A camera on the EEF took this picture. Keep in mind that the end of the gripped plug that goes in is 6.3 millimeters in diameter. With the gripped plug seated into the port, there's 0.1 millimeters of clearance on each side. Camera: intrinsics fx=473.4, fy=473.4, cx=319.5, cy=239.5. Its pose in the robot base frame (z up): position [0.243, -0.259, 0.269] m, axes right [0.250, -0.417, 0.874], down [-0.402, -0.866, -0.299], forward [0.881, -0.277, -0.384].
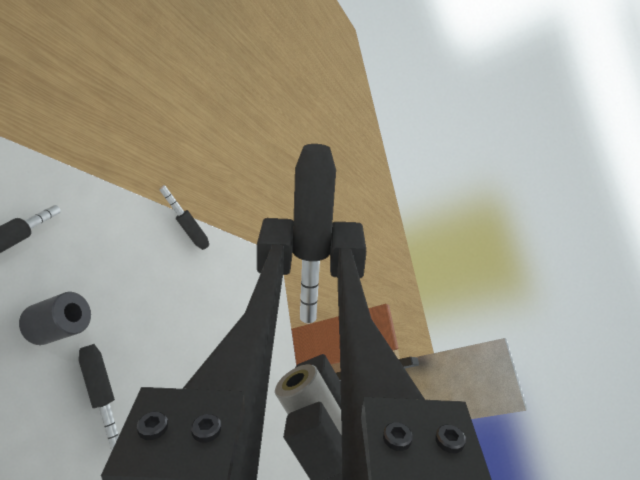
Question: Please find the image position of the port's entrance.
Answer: [295, 379]

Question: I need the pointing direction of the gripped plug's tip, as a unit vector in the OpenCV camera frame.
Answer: [-0.05, 0.88, 0.47]

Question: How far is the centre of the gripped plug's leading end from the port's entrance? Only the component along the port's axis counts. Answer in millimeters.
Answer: 3 mm

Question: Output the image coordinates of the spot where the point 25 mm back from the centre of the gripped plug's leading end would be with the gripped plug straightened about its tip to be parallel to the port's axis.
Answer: [276, 264]

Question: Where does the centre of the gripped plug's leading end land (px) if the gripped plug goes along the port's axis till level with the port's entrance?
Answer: [311, 326]

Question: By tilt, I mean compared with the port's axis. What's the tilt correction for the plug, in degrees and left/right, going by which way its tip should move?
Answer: 24° right

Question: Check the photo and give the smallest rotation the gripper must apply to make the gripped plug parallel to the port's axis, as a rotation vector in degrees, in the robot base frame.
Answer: [-32, 0, -3]

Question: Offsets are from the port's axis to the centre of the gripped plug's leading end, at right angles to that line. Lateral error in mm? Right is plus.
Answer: 14 mm

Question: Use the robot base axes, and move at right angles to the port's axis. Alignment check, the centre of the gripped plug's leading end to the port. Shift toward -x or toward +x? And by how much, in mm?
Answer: 33 mm -x

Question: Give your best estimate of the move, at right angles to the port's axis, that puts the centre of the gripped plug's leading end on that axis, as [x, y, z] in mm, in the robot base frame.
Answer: [-32.5, 0.2, 4.0]

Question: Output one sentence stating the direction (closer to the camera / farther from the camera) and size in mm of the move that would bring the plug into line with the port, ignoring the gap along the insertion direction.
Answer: Move it 29 mm closer to the camera.

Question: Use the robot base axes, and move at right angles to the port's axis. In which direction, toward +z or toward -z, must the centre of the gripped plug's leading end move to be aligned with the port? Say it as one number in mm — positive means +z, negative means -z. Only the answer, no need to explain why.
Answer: 4

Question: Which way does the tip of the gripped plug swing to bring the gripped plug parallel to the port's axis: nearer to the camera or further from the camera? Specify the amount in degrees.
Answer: 21° nearer

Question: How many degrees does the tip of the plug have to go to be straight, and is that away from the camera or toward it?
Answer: 21°, toward the camera

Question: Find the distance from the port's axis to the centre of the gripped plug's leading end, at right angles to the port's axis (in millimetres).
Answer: 33
